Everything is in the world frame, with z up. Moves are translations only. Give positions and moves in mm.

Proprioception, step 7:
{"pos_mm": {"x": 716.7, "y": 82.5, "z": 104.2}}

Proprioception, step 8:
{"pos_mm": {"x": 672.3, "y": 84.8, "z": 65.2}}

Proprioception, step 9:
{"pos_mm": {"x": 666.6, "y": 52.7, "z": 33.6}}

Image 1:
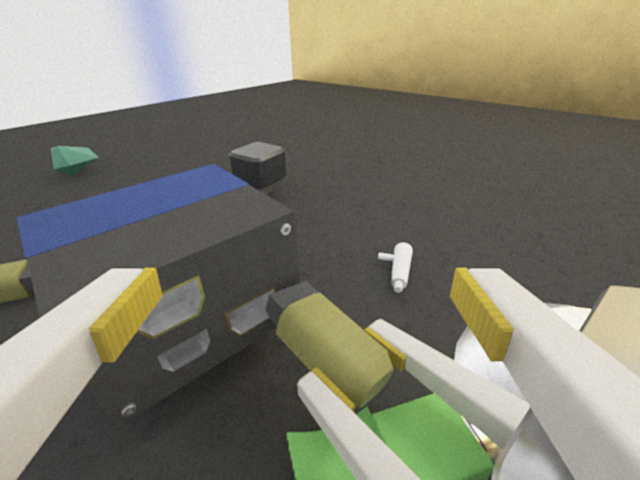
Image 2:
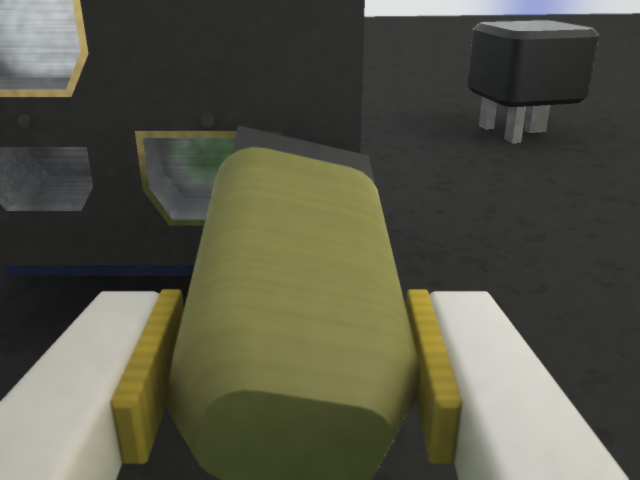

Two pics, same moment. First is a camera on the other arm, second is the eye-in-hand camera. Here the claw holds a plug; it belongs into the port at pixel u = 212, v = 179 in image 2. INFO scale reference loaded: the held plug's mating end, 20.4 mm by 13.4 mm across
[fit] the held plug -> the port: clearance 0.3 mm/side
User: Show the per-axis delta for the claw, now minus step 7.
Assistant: {"x": -50.1, "y": -29.8, "z": -70.6}
